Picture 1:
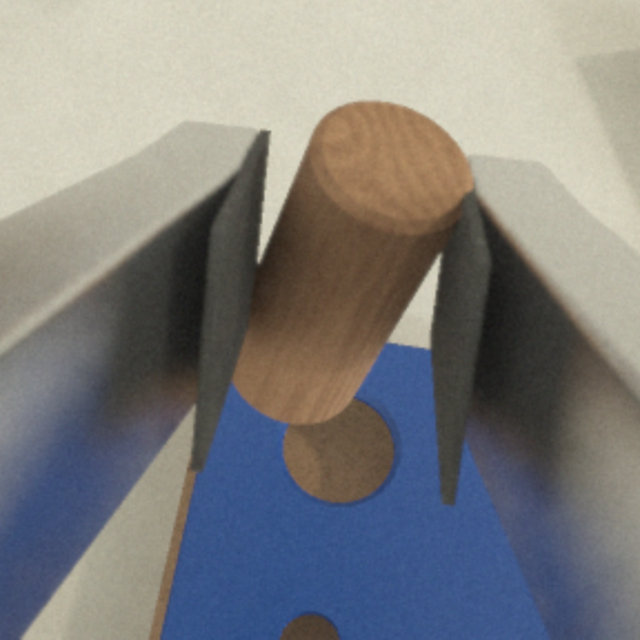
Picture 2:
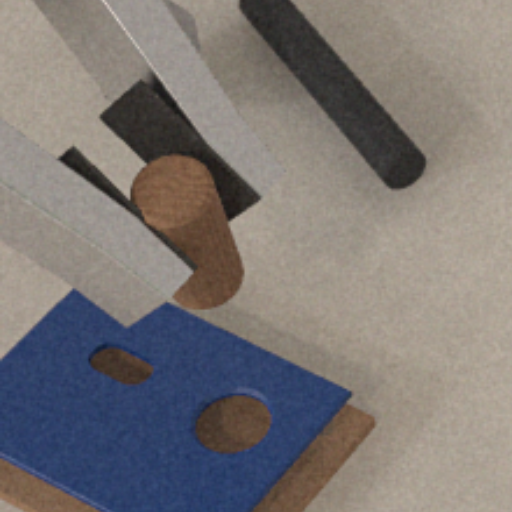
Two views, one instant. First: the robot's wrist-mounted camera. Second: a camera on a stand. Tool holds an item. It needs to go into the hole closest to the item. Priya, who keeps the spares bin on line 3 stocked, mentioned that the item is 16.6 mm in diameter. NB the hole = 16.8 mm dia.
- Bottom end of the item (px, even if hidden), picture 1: (291, 364)
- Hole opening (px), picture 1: (338, 444)
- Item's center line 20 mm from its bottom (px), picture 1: (338, 272)
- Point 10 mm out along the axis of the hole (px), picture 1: (342, 418)
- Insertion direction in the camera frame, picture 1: [-0.03, 0.60, 0.80]
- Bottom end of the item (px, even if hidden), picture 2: (205, 276)
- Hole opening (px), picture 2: (232, 420)
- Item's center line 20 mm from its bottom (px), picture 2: (188, 234)
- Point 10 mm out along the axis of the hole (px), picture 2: (226, 392)
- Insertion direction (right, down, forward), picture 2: [-0.01, 0.69, 0.72]
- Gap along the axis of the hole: 38.5 mm
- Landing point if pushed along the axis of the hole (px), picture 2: (231, 388)
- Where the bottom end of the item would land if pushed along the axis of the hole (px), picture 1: (286, 474)

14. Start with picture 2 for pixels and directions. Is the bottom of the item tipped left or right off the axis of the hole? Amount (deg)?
4 degrees right

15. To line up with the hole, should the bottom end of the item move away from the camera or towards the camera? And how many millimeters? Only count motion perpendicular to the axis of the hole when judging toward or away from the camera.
8.9 mm towards

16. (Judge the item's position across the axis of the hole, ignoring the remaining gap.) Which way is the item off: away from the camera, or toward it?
away

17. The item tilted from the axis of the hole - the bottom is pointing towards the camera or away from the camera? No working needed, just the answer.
Away

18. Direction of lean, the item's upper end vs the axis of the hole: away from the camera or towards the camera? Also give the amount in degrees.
14 degrees towards
